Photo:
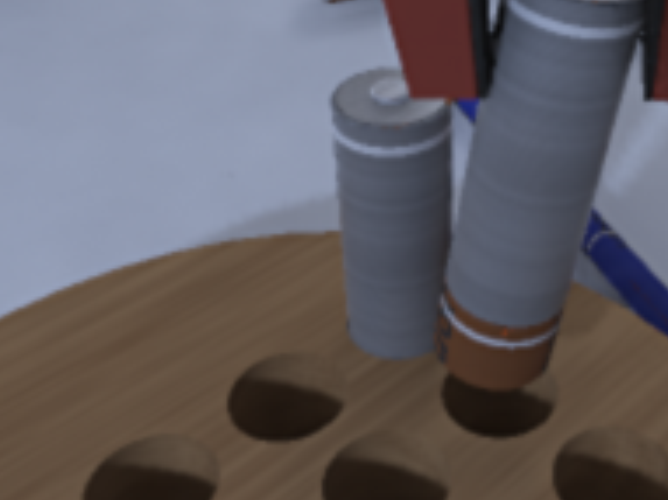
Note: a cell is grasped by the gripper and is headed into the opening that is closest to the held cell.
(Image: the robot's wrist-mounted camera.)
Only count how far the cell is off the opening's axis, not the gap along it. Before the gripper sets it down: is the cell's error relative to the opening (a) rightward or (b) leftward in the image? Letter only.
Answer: b
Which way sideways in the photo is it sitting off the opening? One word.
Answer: left
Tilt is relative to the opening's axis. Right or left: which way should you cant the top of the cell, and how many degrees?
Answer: Left, 9 degrees
